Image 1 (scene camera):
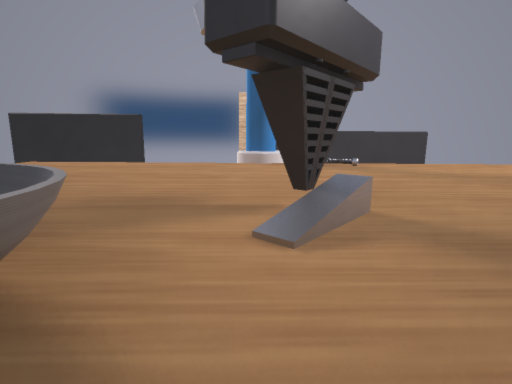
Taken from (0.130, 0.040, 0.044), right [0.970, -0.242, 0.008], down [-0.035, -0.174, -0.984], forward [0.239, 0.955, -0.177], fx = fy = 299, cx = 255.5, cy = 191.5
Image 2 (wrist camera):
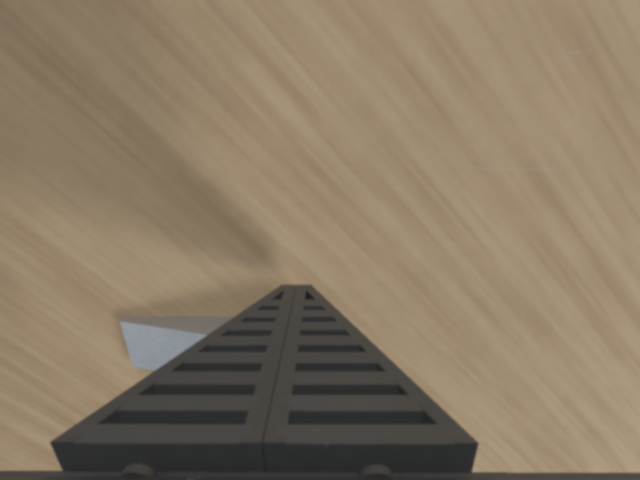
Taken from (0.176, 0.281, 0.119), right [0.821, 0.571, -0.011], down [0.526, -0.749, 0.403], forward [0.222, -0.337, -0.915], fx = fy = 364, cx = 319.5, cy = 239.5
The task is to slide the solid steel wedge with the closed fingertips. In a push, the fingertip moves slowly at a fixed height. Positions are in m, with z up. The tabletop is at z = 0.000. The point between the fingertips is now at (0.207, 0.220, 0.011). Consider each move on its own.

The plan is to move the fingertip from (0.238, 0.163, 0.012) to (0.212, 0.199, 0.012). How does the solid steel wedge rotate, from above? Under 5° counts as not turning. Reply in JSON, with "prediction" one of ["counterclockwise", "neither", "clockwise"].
{"prediction": "counterclockwise"}

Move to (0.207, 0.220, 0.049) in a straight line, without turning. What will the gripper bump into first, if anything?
Nothing

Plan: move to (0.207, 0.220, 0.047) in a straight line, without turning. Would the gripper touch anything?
No

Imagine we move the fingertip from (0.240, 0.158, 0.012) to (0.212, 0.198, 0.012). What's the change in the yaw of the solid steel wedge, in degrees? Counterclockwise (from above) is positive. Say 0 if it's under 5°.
24

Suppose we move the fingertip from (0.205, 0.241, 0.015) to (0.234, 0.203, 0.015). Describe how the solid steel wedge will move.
It slides, and turns clockwise by about 20° (seen from above).

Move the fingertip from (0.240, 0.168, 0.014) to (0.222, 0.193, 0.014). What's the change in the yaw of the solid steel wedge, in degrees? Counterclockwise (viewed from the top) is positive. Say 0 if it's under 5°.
16
